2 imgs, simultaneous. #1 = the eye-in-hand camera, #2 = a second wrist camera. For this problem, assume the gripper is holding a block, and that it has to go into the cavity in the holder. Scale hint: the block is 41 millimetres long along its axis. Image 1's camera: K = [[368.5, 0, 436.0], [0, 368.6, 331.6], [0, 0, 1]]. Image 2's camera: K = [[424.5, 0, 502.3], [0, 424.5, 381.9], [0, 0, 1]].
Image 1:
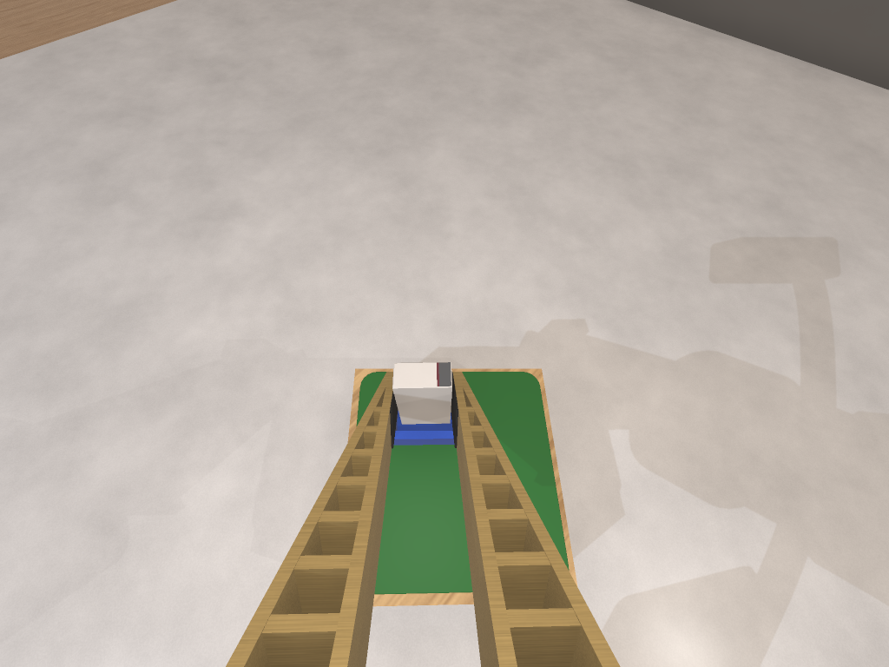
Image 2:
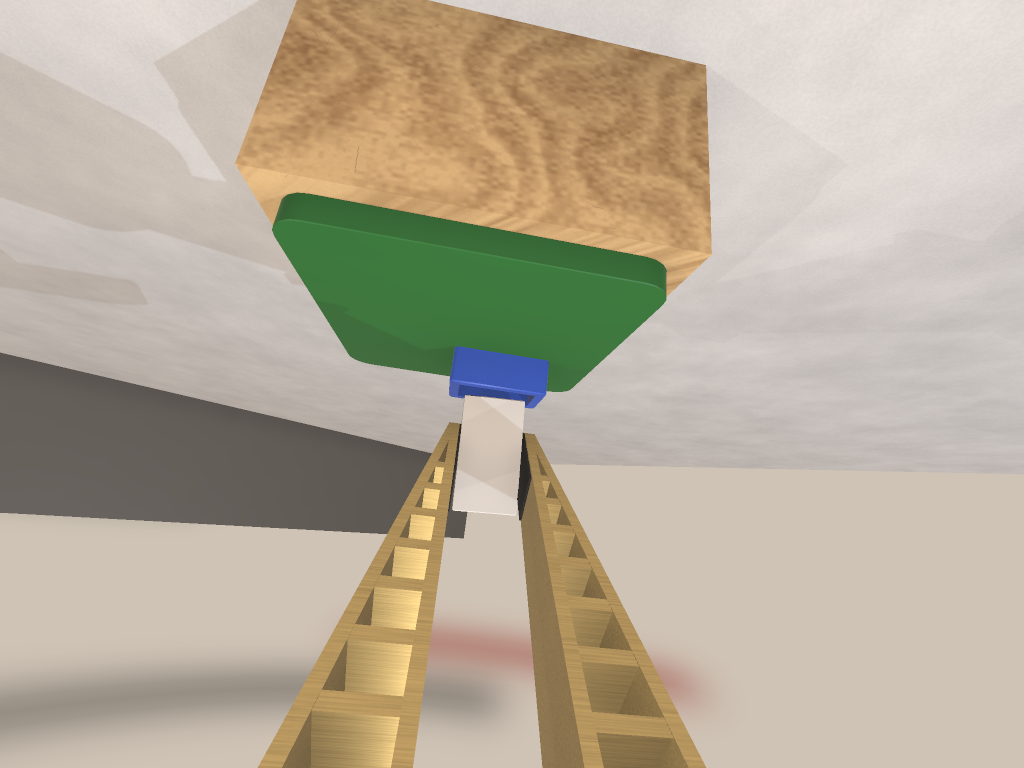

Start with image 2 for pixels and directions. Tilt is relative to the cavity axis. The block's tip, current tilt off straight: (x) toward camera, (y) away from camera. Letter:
x

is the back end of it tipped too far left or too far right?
right

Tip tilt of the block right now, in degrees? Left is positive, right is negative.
+2°

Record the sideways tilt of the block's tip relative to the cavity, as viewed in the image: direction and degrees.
Left, 2°
